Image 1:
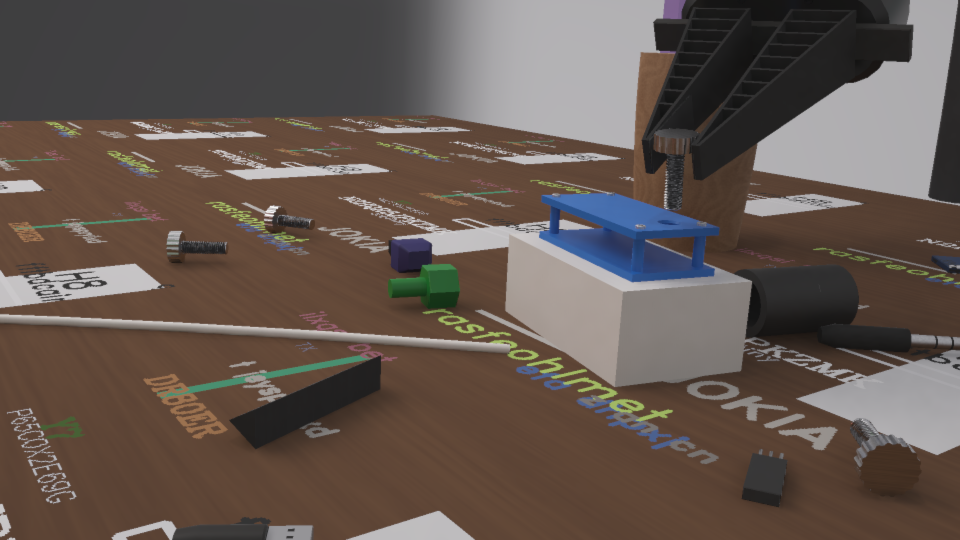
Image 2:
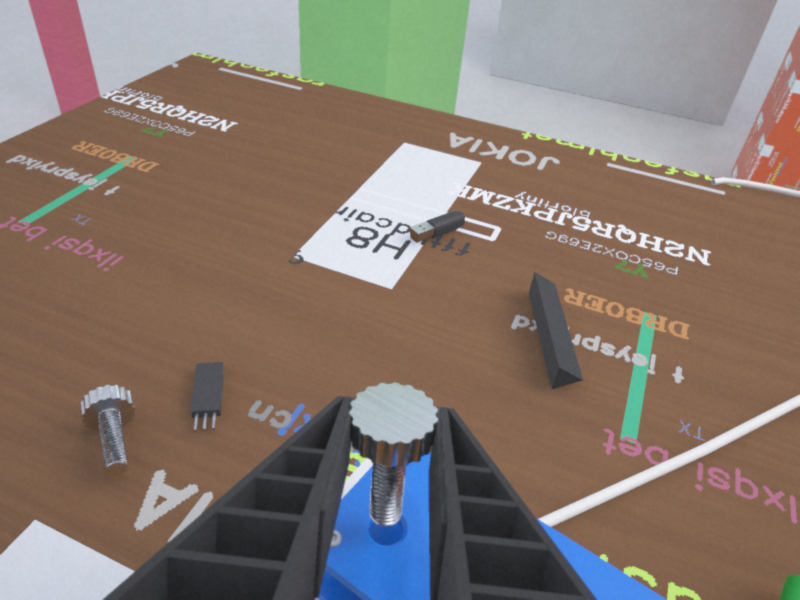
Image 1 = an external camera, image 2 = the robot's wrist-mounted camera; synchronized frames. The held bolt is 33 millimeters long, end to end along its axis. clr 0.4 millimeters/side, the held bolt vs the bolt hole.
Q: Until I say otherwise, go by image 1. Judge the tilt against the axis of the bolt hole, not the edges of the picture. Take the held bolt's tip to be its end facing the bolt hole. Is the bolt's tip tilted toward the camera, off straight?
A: No.
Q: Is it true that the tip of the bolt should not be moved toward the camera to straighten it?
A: No
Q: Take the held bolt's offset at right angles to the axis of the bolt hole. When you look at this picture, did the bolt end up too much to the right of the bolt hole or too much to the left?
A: right
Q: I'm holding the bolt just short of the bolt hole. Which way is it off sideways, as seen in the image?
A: Right.
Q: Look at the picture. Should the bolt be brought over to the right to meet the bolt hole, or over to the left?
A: left
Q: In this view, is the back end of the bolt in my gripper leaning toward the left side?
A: Yes
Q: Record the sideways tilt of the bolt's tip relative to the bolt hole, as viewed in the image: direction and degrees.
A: Right, 2°
